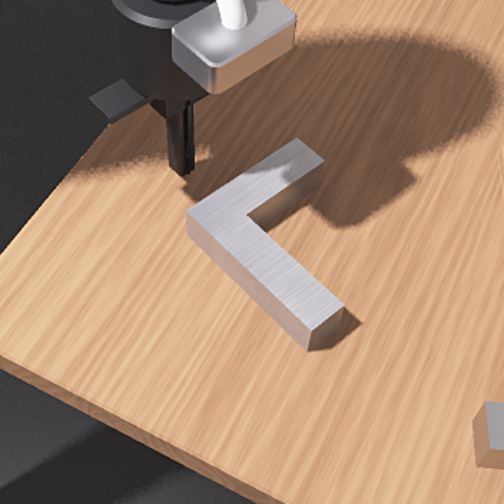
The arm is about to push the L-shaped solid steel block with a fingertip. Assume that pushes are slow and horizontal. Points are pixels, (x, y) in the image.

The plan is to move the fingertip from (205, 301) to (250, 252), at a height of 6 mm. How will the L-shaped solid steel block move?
It slides along with almost no turn.
